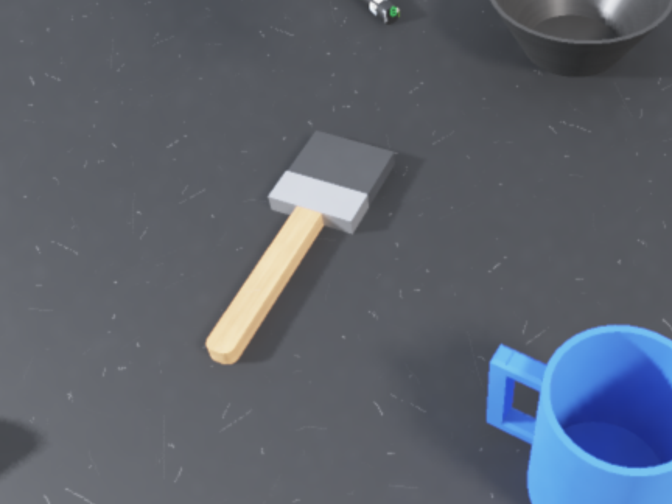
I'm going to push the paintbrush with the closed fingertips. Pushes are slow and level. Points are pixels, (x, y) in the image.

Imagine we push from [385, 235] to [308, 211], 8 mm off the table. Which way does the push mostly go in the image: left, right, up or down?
left

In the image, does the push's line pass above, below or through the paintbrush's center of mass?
Through it

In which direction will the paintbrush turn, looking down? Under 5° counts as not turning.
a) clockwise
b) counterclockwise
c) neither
c
